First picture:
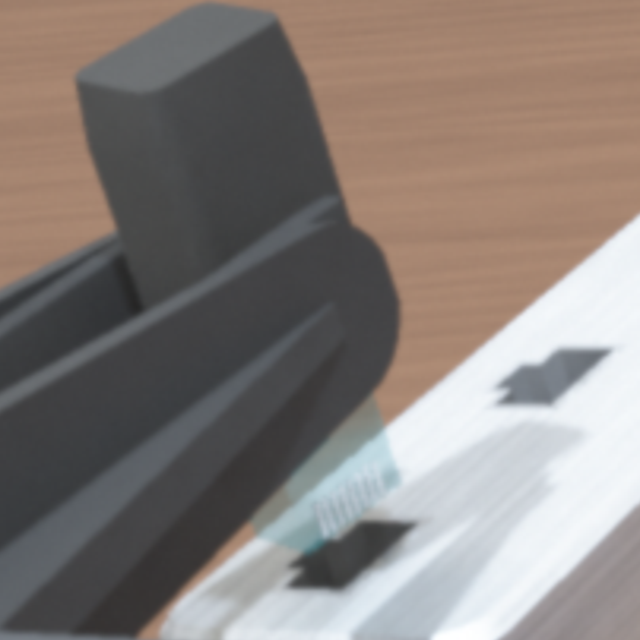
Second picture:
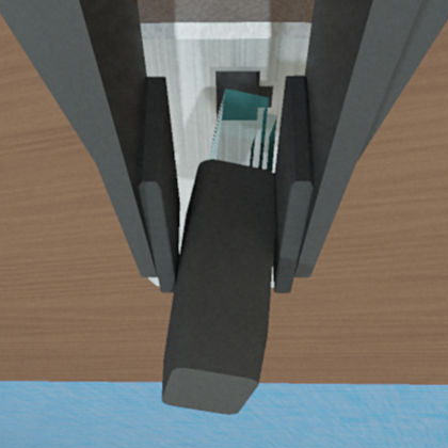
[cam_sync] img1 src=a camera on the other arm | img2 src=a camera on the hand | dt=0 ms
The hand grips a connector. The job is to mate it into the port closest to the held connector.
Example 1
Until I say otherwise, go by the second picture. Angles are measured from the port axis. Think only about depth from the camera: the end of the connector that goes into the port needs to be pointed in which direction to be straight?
Toward the camera
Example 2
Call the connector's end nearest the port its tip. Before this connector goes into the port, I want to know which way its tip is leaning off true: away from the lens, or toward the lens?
Away from the lens
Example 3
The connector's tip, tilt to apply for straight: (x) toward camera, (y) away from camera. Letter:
x
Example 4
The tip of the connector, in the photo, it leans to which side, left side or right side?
right
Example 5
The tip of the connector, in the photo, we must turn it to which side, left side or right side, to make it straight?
left
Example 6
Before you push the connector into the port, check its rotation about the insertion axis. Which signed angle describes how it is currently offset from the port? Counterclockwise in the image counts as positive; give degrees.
-11.0°
